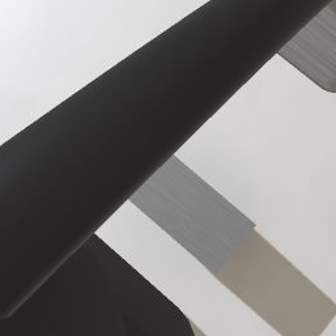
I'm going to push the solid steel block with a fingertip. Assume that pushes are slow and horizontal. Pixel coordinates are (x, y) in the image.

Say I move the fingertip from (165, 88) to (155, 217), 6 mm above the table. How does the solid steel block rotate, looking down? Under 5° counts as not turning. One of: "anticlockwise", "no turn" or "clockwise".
anticlockwise

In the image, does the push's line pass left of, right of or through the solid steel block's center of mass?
Left of it

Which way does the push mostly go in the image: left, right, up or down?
down
